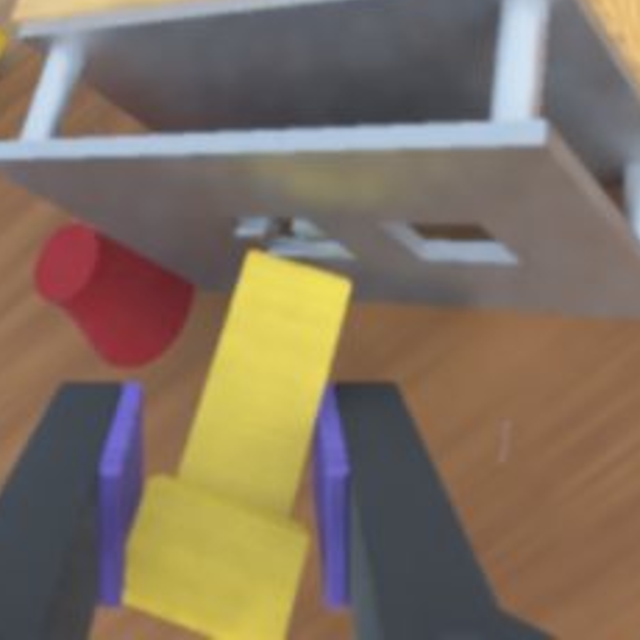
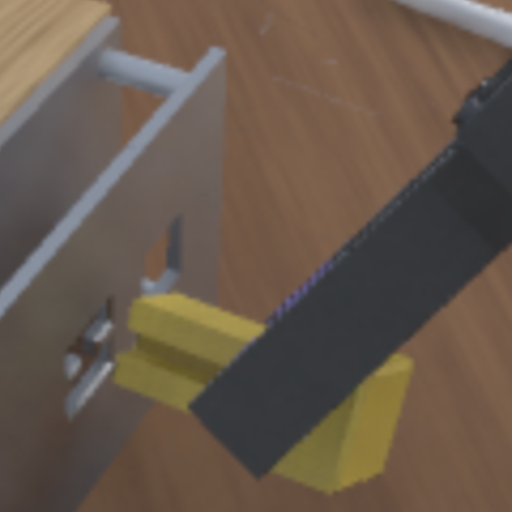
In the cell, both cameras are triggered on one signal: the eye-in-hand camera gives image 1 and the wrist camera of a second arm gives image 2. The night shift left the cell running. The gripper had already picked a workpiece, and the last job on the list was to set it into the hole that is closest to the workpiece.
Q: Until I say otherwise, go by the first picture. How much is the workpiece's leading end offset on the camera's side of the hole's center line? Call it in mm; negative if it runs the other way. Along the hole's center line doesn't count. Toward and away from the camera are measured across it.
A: +5
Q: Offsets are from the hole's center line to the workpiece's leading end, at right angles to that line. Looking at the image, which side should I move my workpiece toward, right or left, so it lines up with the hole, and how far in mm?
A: Left, 3 mm
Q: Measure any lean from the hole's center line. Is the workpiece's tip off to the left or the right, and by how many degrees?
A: The right, 5°
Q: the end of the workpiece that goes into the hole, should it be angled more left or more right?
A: left
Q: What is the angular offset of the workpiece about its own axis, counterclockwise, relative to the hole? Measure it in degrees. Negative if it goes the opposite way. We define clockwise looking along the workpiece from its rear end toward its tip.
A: -32
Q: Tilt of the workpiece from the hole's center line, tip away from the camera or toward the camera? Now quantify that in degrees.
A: 1° toward
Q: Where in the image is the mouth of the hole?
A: (284, 238)
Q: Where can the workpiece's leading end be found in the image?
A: (299, 276)
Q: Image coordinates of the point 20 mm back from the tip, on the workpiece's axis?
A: (253, 432)
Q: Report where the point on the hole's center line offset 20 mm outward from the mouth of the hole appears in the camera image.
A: (254, 386)
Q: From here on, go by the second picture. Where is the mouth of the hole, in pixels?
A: (90, 358)
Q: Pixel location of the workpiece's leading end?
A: (141, 335)
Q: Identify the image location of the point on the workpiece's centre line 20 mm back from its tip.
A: (252, 378)
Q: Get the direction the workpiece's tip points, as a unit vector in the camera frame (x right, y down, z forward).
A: [-0.87, -0.30, 0.39]
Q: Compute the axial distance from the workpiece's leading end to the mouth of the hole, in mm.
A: 6
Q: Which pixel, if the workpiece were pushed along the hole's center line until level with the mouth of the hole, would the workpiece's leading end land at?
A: (107, 323)
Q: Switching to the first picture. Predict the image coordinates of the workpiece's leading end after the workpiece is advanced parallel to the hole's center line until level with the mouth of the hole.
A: (308, 232)
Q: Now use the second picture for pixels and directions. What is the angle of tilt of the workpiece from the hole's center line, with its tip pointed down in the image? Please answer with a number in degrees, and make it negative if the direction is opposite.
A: -2
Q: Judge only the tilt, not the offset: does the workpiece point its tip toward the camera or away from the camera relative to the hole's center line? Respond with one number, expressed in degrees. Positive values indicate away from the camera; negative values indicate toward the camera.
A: +5
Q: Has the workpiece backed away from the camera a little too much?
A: Yes
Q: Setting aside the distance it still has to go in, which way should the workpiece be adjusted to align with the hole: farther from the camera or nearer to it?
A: Nearer
